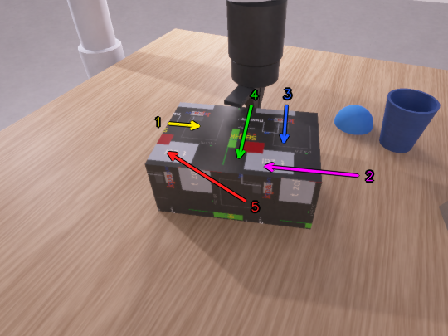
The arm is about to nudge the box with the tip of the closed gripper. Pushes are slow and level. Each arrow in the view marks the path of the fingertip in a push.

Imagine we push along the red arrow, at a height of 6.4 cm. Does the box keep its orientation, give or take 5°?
No.

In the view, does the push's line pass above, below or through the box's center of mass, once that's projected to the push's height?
Below it

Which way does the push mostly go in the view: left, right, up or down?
left

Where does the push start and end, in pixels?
From [245, 200] to [169, 153]
